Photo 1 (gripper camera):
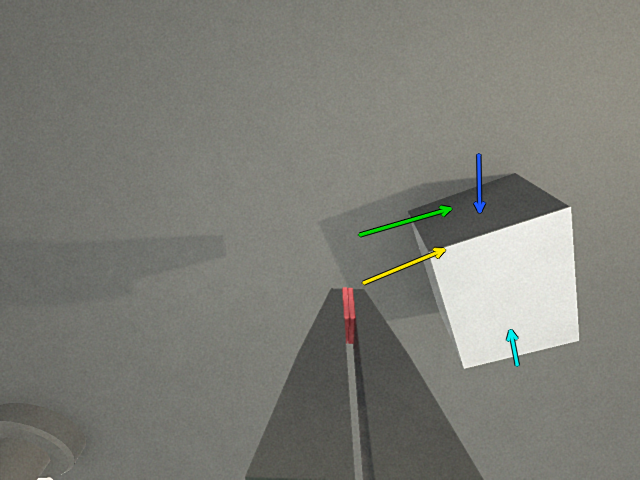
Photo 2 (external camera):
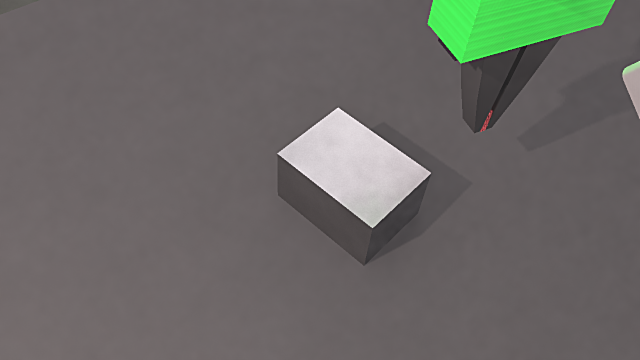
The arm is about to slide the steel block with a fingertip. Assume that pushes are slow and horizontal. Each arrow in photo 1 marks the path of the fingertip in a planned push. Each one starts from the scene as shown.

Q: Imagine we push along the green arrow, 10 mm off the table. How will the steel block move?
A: It slides, and turns clockwise by about 30° (seen from above).

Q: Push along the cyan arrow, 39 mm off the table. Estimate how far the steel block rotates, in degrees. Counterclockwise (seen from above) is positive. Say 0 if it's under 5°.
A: 0
